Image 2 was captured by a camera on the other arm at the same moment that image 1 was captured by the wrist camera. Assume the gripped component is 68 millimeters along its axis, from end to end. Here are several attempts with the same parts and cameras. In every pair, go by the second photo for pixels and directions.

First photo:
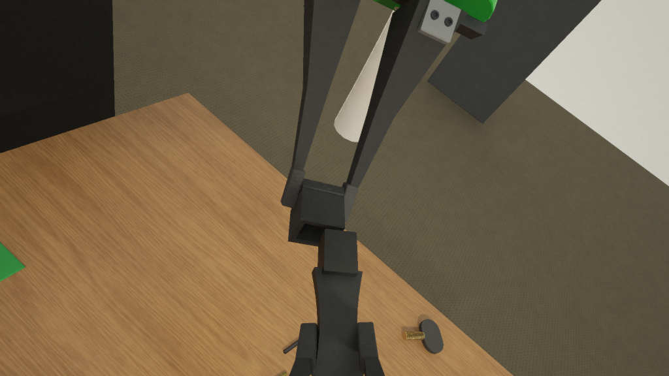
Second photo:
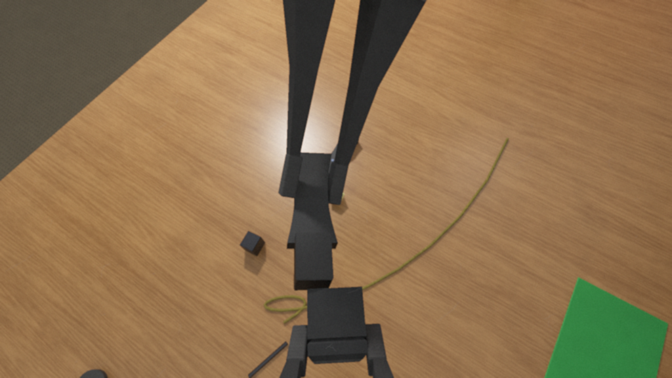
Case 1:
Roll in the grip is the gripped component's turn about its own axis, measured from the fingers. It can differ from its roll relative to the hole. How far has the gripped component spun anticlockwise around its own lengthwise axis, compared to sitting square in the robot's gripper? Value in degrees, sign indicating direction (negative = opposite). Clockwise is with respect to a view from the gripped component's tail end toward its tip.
-15.2

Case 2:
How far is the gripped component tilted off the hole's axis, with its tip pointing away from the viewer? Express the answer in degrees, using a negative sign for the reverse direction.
-2.1

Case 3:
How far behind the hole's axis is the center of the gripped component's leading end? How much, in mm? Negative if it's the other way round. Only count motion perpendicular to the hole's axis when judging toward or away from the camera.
-6.2

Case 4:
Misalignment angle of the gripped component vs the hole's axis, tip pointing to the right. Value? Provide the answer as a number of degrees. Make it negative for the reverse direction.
0.4
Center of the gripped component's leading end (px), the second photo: (313, 285)
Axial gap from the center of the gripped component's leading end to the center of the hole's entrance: 2.6 mm

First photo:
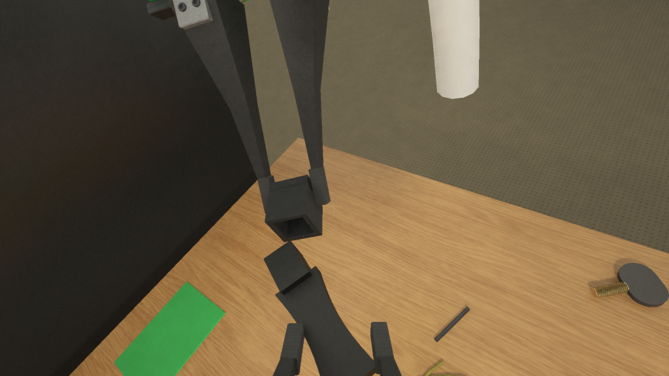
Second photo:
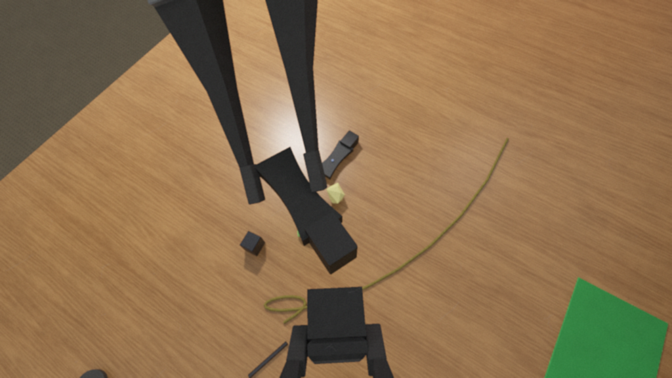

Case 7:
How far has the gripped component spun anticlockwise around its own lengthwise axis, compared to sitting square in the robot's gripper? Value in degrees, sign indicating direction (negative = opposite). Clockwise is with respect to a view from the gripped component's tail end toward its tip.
17.7

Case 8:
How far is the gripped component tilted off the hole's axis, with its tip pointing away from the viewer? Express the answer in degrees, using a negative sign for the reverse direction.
0.0

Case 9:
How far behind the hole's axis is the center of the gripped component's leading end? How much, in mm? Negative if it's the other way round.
0.3

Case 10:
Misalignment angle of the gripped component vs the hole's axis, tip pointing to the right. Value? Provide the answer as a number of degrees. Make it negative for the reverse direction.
30.6
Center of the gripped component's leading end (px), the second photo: (344, 261)
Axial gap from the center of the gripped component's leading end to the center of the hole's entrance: 14.6 mm

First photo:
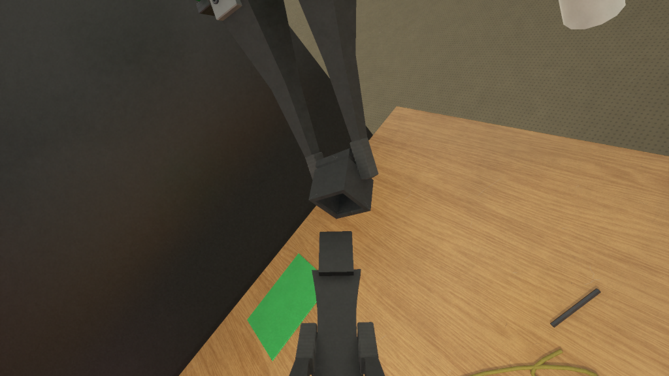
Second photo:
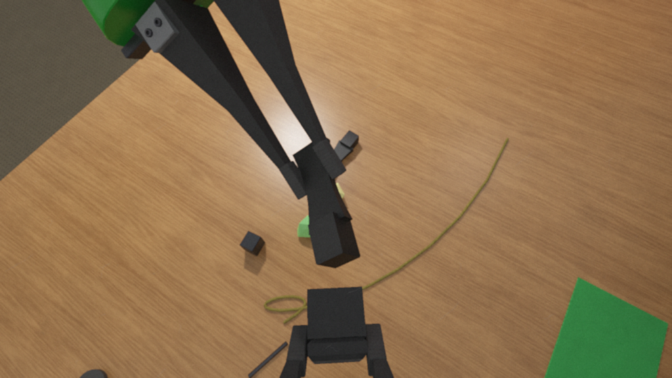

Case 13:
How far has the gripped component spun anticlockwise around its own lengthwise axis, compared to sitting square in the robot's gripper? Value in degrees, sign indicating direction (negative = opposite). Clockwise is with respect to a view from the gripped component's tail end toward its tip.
0.0

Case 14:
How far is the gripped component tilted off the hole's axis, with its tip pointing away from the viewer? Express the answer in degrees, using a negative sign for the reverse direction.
-0.2

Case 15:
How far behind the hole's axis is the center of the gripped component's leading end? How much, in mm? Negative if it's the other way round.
4.4

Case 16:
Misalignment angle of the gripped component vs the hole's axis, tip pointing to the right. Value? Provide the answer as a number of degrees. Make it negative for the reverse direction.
10.3
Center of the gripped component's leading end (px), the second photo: (338, 261)
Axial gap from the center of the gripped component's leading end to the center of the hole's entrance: 16.2 mm

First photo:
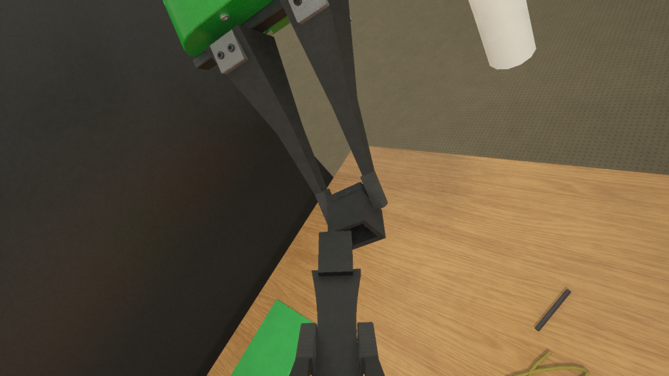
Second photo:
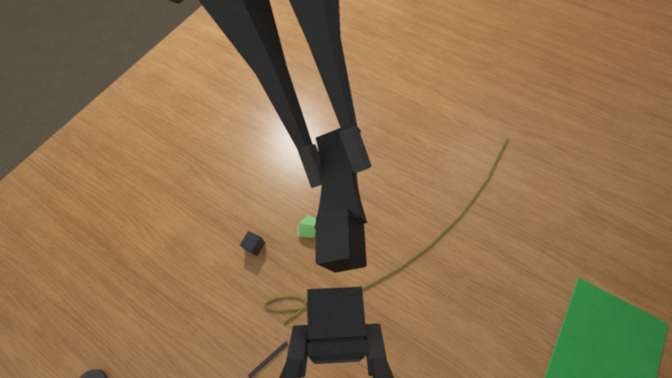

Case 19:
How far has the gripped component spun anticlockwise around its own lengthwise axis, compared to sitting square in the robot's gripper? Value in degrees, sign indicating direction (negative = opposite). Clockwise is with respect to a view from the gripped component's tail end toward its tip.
2.4

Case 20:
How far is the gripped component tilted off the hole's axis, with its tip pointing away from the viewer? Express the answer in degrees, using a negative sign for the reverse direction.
-0.1

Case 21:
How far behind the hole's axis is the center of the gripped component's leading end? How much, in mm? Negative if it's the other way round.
-15.6

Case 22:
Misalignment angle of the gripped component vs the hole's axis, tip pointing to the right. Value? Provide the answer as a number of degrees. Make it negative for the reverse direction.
-1.7
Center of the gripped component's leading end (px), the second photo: (341, 265)
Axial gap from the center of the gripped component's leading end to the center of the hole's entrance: 7.7 mm
